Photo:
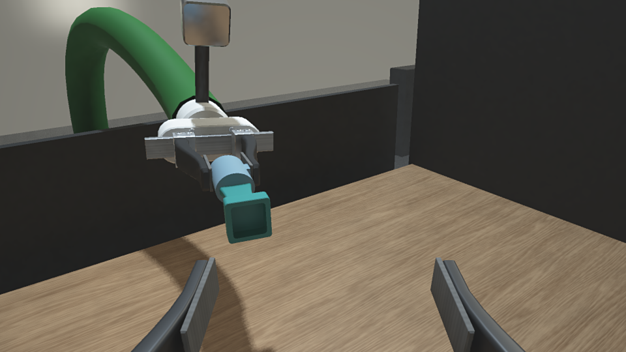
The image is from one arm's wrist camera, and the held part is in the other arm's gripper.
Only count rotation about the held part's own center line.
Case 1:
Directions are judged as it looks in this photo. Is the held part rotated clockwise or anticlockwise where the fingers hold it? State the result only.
anticlockwise
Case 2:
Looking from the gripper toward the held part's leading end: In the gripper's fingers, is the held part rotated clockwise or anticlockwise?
clockwise
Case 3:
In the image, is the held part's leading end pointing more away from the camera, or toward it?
toward
